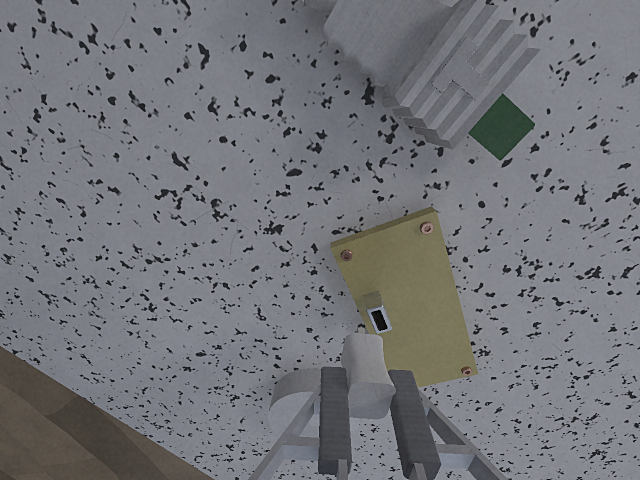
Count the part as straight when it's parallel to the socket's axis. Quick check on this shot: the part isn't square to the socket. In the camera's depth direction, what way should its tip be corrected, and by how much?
Away from the camera, 2.1°

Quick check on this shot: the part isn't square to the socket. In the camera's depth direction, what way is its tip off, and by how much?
Toward the camera, 2.1°

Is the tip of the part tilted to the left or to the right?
The tip is tilted to the left.

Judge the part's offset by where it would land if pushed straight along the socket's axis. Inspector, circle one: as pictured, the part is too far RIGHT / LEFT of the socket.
Left

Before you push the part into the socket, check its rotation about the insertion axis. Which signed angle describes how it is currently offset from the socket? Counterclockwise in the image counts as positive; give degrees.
-29.5°

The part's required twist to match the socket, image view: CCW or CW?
CCW
